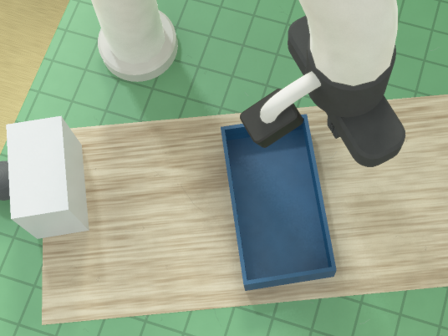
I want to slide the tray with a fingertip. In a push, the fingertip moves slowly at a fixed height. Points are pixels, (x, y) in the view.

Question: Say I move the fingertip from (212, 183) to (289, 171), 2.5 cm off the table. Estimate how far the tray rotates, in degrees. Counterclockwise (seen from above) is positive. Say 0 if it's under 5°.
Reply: -31
